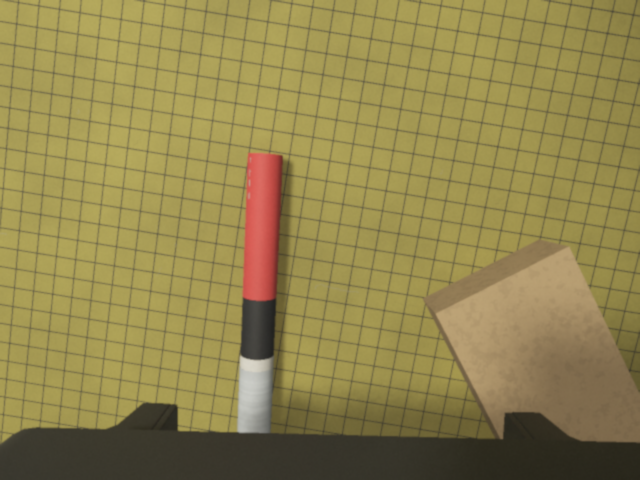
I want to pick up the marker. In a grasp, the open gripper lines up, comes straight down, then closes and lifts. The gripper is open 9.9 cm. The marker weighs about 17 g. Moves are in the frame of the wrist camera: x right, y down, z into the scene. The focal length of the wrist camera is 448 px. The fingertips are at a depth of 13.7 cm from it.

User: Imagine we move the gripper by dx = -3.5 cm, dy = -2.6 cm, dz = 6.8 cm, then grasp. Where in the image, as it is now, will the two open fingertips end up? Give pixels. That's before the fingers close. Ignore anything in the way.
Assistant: (149, 308) and (365, 312)

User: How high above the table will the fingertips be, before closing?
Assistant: 1.6 cm

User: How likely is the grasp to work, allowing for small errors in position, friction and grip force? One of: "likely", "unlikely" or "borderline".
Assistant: unlikely

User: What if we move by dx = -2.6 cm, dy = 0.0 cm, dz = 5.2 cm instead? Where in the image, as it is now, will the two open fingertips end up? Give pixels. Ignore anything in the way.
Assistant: (157, 375) and (390, 380)

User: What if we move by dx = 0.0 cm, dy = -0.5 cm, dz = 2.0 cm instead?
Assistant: (196, 387) and (479, 394)
